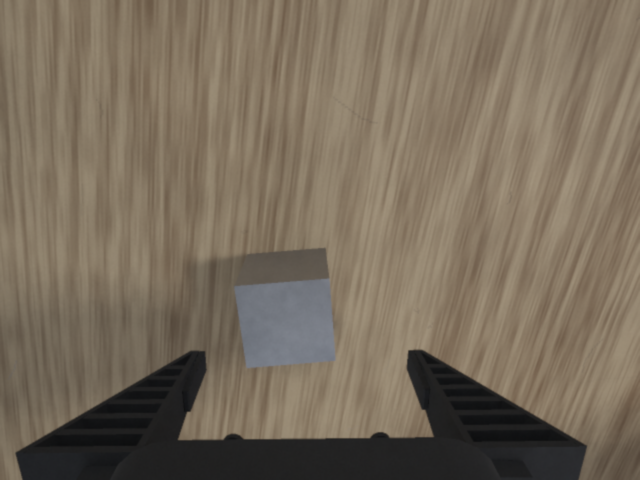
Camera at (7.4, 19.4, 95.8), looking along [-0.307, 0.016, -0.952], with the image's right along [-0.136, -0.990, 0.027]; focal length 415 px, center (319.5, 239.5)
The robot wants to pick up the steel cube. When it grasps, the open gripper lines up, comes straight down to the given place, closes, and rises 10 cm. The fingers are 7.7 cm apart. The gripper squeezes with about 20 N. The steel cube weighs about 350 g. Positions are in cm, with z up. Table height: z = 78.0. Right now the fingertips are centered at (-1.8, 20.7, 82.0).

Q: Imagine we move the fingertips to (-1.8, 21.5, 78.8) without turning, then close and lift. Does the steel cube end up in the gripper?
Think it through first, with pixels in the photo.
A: Open fingertips: (205, 322) and (374, 321)
Their height above the table: 0.8 cm
Way in: clear.
The fingers overlap it by 2.7 cm from their tips.
Width at the pads: 3.5 cm
Once gripped, the pads press on it head-on.
Weight: about 350 g
Center of mass: (288, 303), 1.6 cm horizontally from the middle of where it's gripped
The pads can hold that.
Answer: Yes.

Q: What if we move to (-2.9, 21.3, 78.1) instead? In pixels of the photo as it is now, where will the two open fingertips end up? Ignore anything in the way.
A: (219, 336) and (379, 335)

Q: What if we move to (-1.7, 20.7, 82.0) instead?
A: (205, 358) and (406, 357)

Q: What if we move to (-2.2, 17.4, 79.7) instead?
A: (296, 327) and (471, 327)

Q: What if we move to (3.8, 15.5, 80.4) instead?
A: (320, 191) and (522, 193)
